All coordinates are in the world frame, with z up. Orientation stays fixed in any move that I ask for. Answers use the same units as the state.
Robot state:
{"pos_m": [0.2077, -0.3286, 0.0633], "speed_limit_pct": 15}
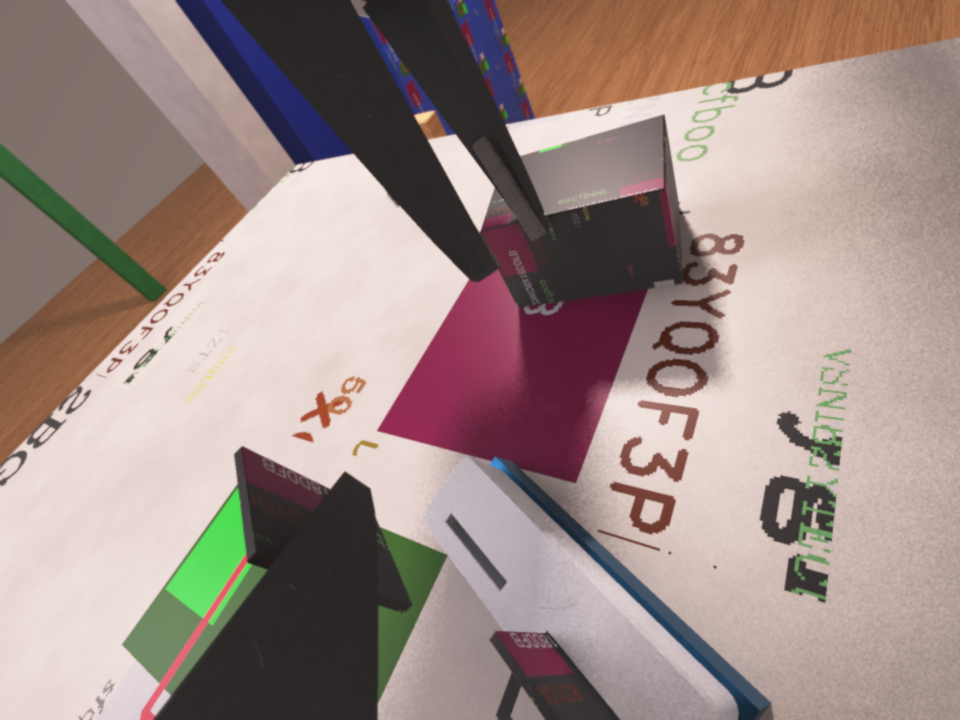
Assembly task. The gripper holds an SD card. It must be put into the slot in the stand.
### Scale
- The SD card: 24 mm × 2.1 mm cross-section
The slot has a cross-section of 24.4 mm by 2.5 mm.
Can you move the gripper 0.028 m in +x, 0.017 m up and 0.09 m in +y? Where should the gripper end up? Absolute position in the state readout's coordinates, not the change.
[0.2357, -0.2386, 0.0803]
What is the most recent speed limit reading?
15%
